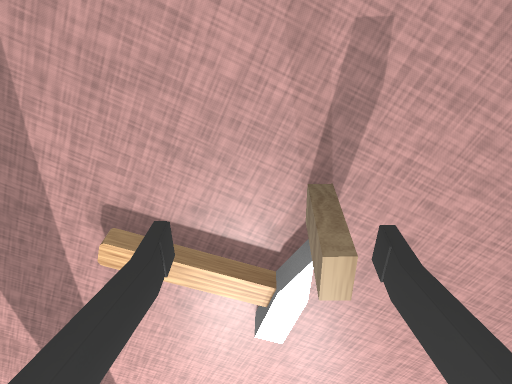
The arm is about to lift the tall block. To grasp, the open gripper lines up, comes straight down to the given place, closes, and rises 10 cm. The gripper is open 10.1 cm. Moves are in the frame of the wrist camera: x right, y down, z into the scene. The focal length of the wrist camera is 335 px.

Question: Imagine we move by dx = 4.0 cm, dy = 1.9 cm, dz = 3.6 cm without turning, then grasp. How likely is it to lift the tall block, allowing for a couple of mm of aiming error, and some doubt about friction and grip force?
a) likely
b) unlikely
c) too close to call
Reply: a

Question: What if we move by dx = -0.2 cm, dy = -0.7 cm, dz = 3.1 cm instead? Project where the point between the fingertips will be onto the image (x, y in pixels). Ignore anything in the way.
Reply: (266, 221)

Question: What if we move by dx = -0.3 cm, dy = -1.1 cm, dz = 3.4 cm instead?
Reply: (265, 213)

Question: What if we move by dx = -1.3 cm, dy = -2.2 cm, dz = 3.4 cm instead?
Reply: (249, 195)

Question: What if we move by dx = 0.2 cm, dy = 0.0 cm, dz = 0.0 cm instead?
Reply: (277, 240)

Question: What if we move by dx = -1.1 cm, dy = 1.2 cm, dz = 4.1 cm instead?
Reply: (252, 249)

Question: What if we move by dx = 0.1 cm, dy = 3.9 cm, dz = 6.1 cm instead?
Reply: (270, 285)

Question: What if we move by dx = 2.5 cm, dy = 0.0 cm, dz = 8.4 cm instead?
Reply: (300, 224)
